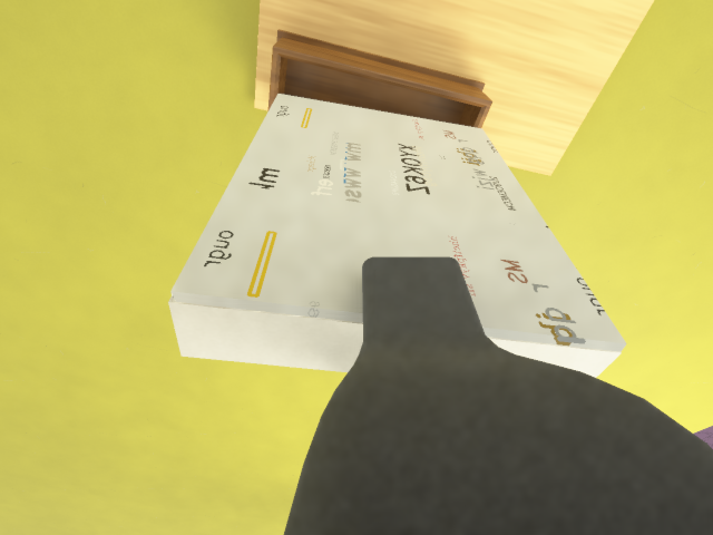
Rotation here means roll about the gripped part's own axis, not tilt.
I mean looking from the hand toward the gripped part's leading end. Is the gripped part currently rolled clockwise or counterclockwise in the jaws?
clockwise

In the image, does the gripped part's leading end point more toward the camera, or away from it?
away

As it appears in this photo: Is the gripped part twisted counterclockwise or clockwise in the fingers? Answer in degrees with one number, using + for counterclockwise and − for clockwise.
-9

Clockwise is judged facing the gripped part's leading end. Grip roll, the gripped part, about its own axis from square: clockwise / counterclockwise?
counterclockwise

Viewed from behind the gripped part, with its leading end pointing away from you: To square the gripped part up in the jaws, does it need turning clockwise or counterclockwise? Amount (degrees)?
9° counterclockwise
